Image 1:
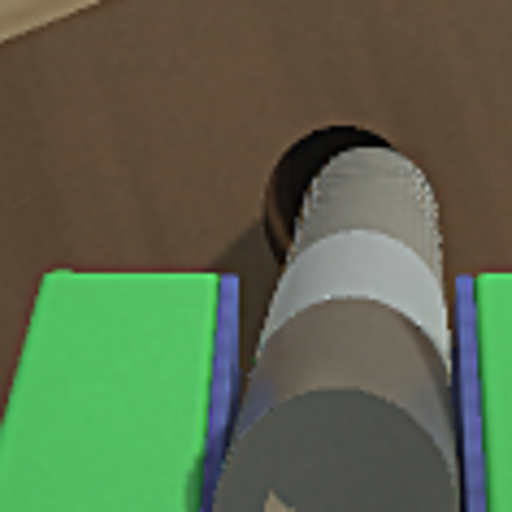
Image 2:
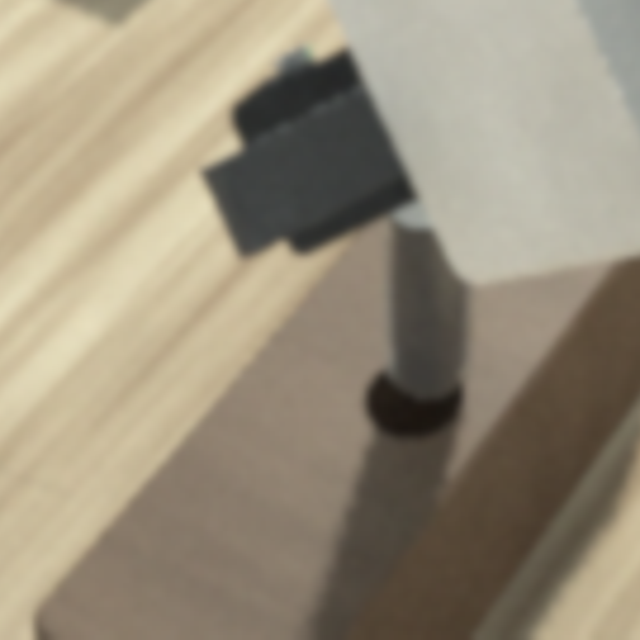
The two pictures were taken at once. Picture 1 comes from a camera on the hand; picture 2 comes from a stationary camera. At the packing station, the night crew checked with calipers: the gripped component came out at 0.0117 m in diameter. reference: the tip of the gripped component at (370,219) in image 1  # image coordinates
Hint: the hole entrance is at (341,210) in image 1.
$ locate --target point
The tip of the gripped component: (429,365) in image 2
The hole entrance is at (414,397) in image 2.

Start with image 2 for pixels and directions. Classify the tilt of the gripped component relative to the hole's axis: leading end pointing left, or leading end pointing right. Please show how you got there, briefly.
Leading end at (429,365)
30 mm back along its center line: (428,225)
If it were straight, that would be at (416,213)
The difference has a component of 11.1 px right
At about 7.76 px/mm, that's 11.1 / 7.76 = 1.4 mm
Its back end leans asin(1.4 / 30) = 3° that way, so its leading end points left
=> Left
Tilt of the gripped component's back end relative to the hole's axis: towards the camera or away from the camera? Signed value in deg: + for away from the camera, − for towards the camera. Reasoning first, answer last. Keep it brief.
If it were straight, the gripped component would be seen about 40° from end-on
It's seen about 36° from end-on
Its back end leans 40 - 36 = 4° towards the camera, so its leading end points away from the camera
=> -4
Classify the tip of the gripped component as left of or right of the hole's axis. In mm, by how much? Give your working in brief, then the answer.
Leading end at (429,365), hole at (414,397)
Gap along the axis ≈ 4.8 mm
Pushed straight in, it lands at (431,388)
Its miss has a component of 17.9 px right
Scale that way ≈ 7.38 px/mm
Offset = 17.9 / 7.38 = 2.4 mm
=> Right, 2.4 mm
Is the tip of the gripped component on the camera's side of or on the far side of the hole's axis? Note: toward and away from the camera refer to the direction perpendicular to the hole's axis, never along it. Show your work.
Leading end at (429,365), hole at (414,397)
Gap along the axis ≈ 4.8 mm
Pushed straight in, it lands at (431,388)
Its miss has a component of 6.8 px away from the camera
Scale that way ≈ 5.88 px/mm
Offset = 6.8 / 5.88 = 1.2 mm
=> Far side
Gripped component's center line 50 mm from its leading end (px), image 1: (351,384)
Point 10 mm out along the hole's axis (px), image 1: (336,222)
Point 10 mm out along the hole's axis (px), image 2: (409,349)
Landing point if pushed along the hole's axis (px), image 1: (371,213)
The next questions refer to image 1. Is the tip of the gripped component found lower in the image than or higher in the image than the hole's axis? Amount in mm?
Lower, 0.2 mm
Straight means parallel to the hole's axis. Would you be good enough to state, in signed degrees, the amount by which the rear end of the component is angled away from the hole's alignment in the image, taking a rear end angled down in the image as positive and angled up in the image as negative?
+5°
